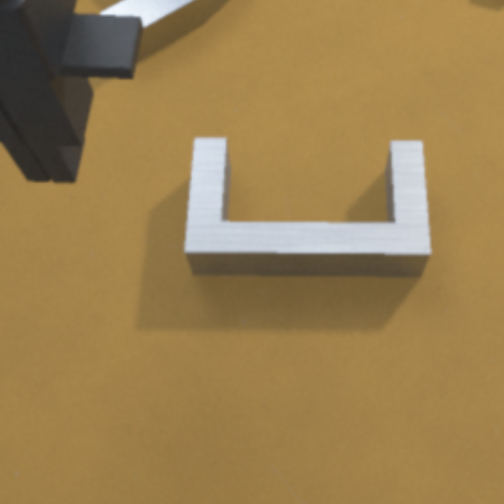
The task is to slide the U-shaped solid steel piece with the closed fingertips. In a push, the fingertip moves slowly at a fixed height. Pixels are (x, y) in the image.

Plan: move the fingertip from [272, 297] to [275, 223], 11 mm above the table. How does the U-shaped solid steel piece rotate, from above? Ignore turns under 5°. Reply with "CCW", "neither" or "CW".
CW
